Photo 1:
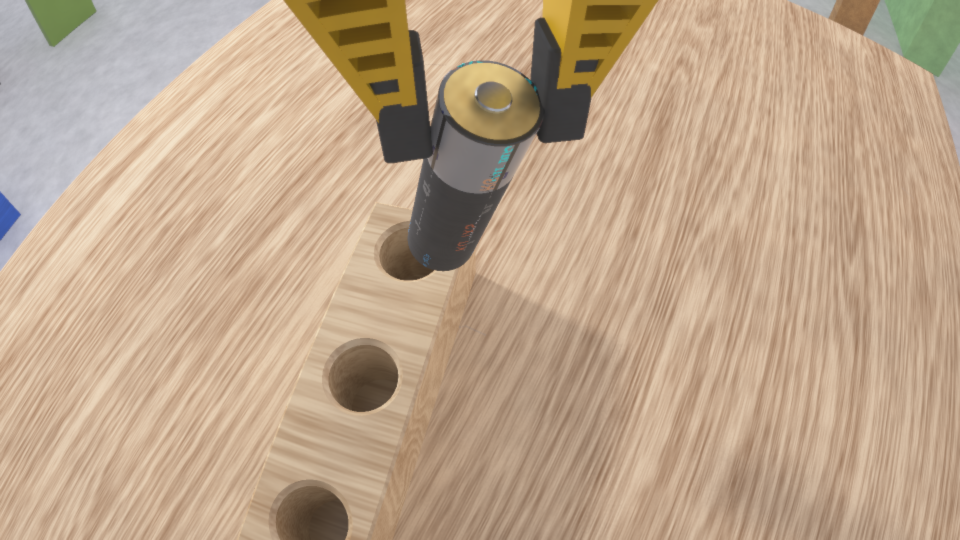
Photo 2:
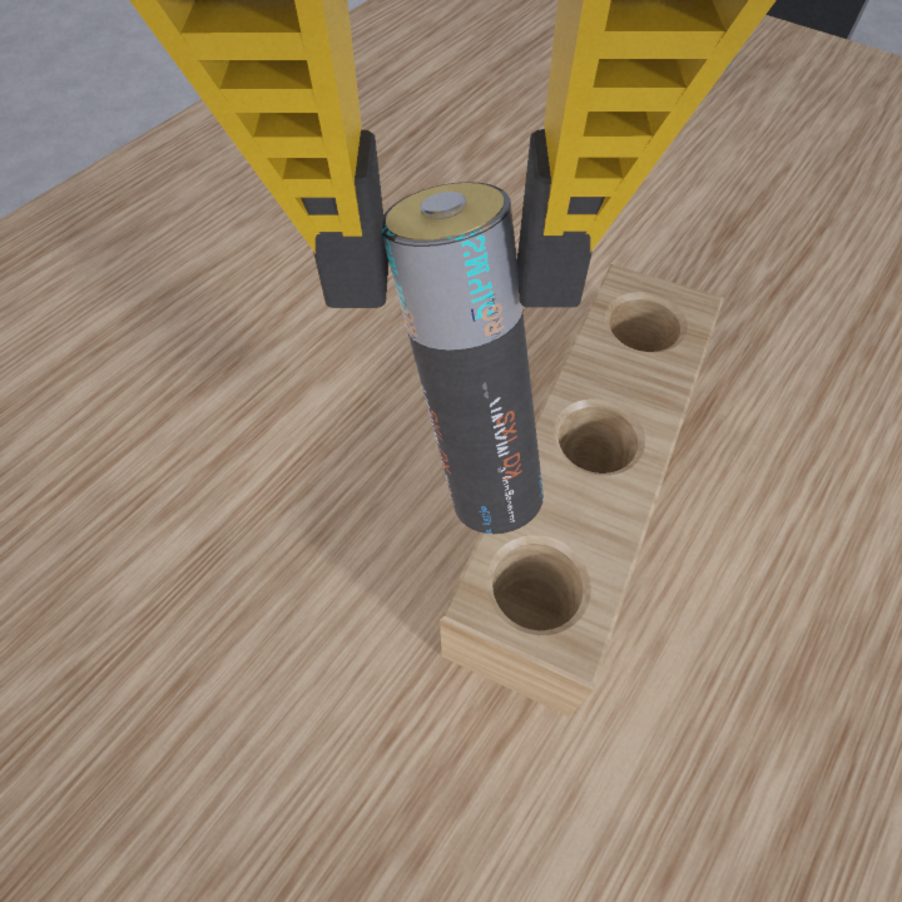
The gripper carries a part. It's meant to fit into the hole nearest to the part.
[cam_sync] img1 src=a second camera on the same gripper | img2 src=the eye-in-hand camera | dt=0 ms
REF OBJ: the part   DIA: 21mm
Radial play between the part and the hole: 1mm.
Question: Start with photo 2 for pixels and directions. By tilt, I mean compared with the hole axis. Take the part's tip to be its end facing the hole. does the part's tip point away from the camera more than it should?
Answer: no

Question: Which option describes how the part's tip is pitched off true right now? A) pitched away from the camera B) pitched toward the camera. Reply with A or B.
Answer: B

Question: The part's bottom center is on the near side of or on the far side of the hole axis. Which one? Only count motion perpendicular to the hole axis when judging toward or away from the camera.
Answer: Far side

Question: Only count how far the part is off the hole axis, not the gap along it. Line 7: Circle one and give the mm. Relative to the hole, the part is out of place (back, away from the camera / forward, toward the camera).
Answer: Back, away from the camera, 9 mm

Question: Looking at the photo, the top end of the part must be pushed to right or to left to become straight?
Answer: right
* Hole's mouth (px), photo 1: (410,250)
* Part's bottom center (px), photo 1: (441,239)
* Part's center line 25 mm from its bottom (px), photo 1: (454,203)
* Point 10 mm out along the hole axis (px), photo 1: (406,233)
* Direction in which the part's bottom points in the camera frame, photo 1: [-0.20, 0.33, 0.92]
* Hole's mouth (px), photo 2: (538,583)
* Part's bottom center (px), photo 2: (498,499)
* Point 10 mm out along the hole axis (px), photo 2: (543,568)
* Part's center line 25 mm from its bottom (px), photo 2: (483,420)
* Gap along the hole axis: 21 mm
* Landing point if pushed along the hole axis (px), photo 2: (493,537)
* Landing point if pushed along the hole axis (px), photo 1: (445,275)
